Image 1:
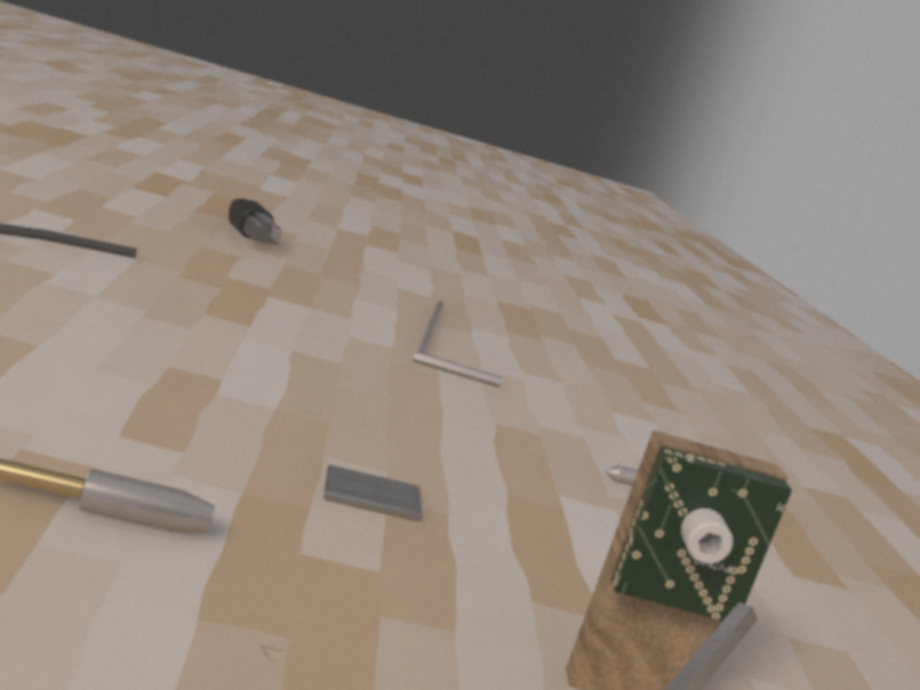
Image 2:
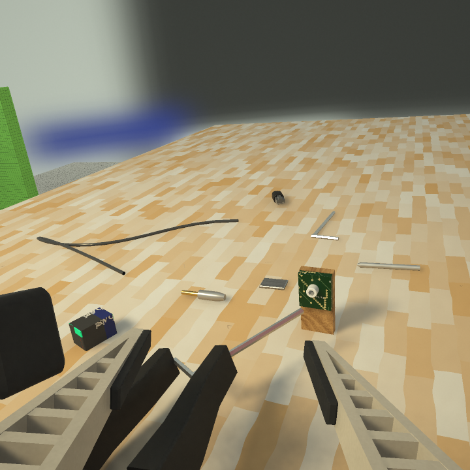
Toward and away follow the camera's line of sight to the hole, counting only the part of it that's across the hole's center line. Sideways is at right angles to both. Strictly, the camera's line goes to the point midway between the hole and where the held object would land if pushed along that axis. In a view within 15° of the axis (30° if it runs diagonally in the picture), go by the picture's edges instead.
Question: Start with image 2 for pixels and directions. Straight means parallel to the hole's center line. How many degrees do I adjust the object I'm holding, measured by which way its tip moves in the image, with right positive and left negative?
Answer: -26°
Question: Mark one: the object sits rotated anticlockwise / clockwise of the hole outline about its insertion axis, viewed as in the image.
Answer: anticlockwise
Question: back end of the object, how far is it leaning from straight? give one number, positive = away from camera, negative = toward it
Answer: +21°
